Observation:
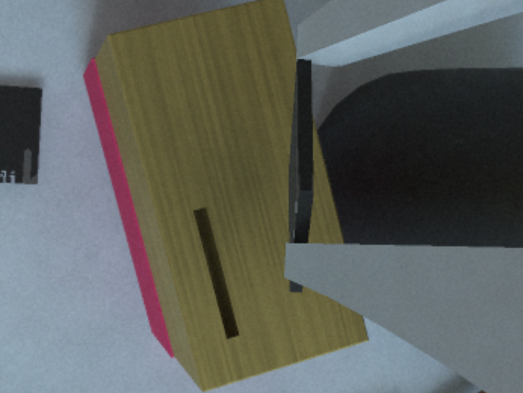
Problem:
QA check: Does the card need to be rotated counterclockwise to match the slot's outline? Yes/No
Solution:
Yes

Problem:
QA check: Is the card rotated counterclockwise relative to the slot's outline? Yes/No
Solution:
No

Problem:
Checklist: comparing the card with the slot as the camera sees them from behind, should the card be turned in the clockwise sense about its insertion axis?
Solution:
No

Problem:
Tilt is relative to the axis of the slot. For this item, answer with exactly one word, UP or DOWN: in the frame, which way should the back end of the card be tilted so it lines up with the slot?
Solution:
DOWN

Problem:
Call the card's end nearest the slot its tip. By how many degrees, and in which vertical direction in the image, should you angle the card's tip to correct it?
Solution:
32° up

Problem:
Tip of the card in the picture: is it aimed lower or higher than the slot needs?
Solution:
lower

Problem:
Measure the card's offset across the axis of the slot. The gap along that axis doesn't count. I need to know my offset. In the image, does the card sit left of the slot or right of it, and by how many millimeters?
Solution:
Right of it, 11.0 mm

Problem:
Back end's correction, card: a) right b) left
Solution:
a

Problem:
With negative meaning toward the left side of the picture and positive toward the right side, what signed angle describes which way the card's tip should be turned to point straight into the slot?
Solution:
-10°

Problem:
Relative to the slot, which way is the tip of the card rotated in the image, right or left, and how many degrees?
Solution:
Right, 10 degrees

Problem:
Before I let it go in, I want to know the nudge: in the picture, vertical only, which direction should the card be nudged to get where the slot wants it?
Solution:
Down
